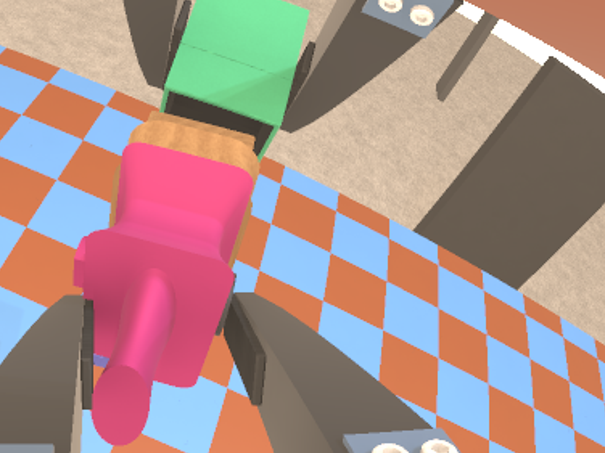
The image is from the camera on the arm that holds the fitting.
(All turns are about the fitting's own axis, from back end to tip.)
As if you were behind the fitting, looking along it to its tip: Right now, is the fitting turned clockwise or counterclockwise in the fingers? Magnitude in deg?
clockwise, 4°
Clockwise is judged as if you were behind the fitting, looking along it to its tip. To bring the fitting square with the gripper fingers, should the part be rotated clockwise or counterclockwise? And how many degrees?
counterclockwise, 4°
